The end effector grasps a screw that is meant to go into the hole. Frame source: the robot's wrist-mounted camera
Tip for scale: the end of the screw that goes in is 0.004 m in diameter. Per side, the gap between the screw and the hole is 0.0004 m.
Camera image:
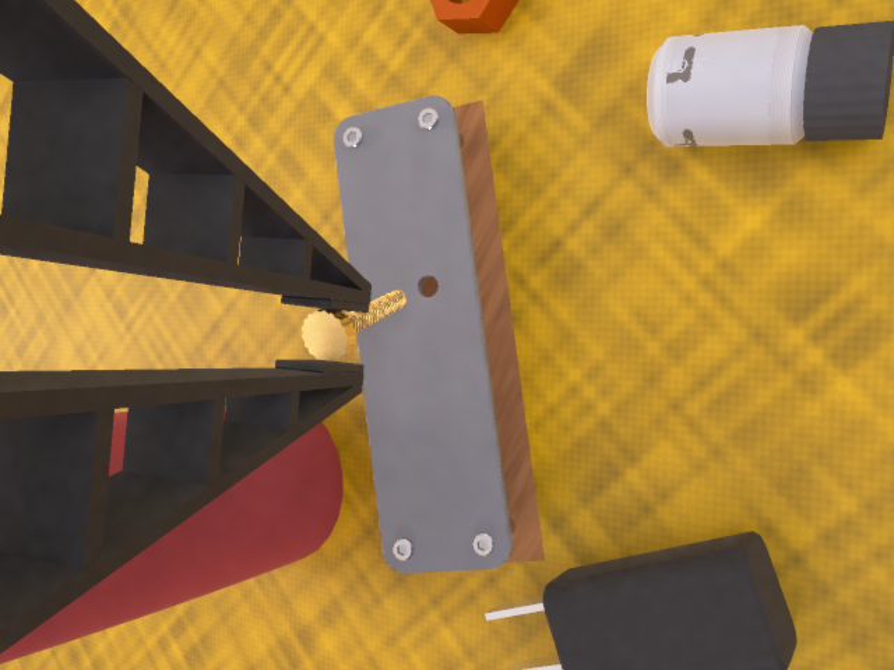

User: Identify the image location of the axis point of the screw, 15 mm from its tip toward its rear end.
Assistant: (361, 317)

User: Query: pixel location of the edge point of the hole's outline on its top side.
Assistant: (430, 275)

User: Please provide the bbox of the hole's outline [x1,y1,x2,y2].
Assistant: [417, 275, 438, 297]

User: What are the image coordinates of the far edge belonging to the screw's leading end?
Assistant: (390, 296)

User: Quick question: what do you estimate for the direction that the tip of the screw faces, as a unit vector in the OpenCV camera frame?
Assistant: [0.41, -0.28, 0.87]

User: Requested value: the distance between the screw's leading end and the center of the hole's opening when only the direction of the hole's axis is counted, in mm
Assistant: 10.6

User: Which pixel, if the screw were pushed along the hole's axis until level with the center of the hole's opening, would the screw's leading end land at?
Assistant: (417, 302)

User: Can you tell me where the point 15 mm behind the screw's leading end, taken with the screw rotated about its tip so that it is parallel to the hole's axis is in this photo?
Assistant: (368, 292)

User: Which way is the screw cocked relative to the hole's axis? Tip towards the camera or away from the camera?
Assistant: towards

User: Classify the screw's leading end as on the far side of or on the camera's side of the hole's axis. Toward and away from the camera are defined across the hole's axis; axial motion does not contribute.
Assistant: far side

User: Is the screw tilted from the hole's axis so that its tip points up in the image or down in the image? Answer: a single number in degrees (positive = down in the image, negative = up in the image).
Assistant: -19

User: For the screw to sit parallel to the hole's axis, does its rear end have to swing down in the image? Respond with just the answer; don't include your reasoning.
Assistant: no
